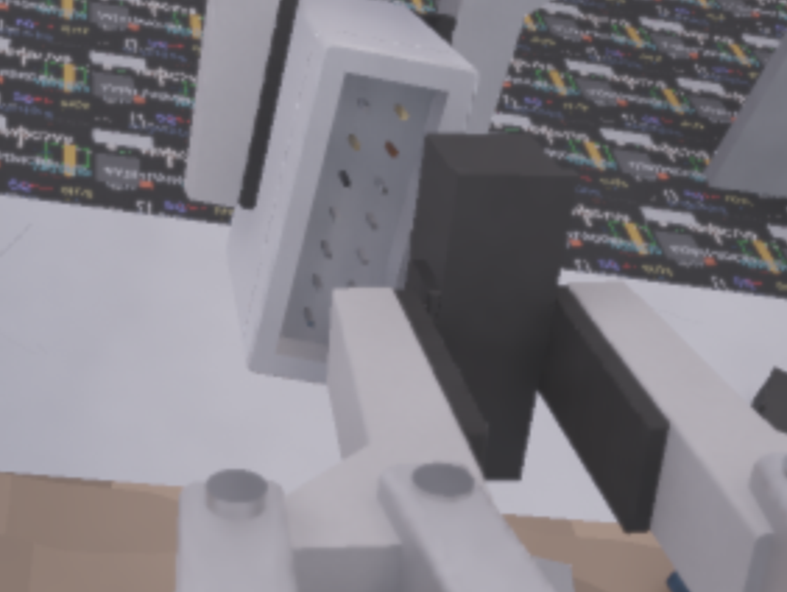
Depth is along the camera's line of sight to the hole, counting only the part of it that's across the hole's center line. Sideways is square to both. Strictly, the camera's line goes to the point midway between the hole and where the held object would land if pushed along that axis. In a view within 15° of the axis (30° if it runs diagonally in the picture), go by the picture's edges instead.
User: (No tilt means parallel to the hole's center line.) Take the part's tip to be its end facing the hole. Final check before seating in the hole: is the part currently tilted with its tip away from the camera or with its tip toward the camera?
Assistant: It is tilted with its tip 5° toward the camera.
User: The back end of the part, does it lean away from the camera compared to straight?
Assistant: Yes
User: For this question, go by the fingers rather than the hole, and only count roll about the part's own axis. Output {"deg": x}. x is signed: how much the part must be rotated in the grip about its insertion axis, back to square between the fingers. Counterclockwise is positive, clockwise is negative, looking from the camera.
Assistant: {"deg": 2}
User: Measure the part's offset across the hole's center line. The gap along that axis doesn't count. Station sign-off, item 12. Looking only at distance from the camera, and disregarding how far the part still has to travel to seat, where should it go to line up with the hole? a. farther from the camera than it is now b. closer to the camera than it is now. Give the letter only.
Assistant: b
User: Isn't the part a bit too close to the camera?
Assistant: No
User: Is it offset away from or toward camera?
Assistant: Away
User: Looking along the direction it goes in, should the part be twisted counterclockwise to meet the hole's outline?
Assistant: No.
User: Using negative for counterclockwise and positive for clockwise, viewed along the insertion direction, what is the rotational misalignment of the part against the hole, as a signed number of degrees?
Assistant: -9°
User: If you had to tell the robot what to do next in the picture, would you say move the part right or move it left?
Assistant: I'd say move it left.
